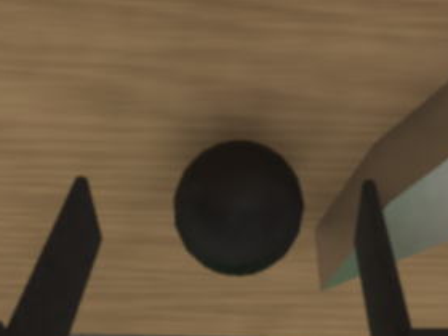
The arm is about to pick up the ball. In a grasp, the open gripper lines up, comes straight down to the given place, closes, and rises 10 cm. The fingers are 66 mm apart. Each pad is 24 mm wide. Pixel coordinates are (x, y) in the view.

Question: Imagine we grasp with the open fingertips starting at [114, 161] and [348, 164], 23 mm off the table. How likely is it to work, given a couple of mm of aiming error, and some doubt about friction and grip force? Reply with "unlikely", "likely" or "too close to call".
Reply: too close to call
